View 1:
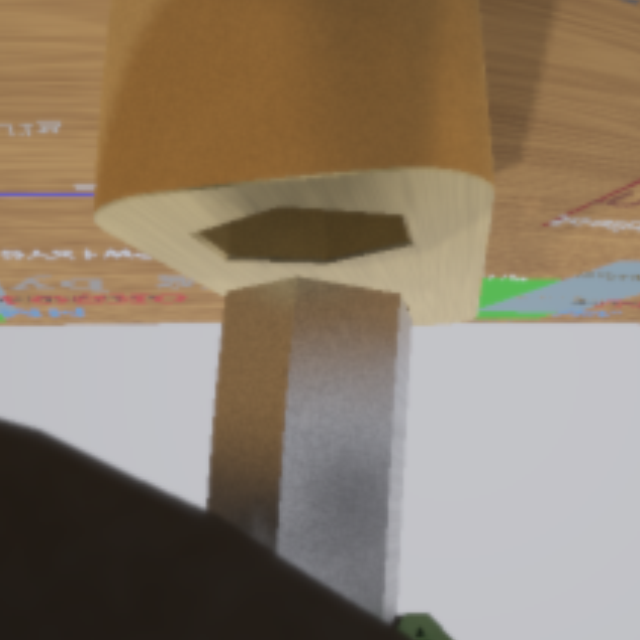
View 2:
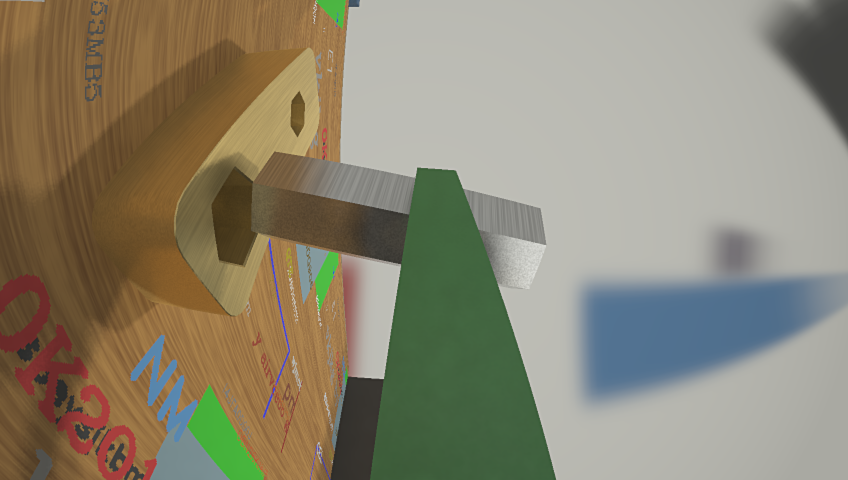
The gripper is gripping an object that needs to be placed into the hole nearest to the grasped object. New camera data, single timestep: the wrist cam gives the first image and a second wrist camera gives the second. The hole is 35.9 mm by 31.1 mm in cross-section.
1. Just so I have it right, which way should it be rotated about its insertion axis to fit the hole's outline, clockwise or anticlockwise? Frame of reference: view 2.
Clockwise
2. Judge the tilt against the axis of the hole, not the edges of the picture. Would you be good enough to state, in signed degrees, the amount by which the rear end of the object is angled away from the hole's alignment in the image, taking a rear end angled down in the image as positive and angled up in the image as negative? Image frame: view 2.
+9°
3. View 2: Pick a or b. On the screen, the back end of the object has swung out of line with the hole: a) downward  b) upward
a
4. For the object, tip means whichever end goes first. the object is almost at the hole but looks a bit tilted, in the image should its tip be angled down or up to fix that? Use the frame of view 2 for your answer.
its tip should be angled down.
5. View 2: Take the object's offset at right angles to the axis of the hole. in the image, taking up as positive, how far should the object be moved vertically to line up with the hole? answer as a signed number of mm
-8.6 mm
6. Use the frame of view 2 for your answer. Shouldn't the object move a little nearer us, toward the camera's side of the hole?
Yes
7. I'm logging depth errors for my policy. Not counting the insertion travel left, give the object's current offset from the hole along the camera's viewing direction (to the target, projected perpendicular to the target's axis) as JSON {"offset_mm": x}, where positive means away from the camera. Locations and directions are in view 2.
{"offset_mm": 8.6}
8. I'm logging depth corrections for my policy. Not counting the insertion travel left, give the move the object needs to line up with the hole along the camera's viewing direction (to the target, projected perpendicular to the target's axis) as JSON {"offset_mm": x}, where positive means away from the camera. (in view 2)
{"offset_mm": -8.6}
